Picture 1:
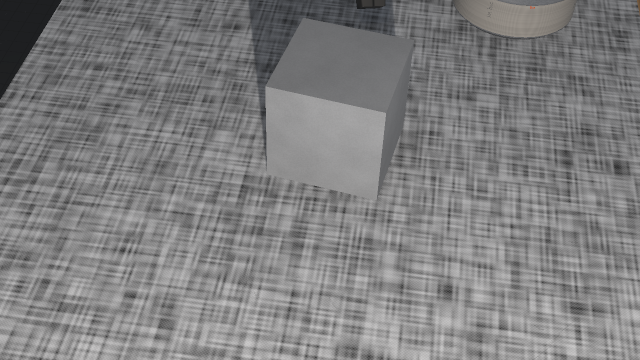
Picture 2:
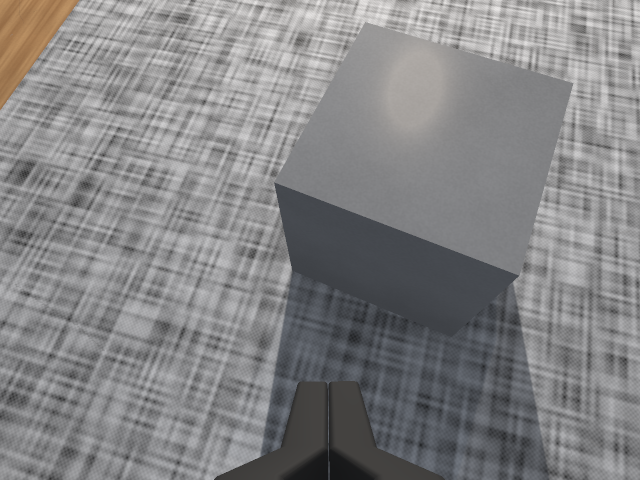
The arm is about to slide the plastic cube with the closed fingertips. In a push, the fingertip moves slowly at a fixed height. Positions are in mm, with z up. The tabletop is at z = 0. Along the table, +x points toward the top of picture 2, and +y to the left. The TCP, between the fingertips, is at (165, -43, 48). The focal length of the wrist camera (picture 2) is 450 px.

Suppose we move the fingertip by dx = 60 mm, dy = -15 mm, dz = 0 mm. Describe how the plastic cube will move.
It slides, and turns clockwise by about 5° (seen from above).

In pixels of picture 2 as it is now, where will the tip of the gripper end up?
(379, 199)

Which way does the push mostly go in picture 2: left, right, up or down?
up
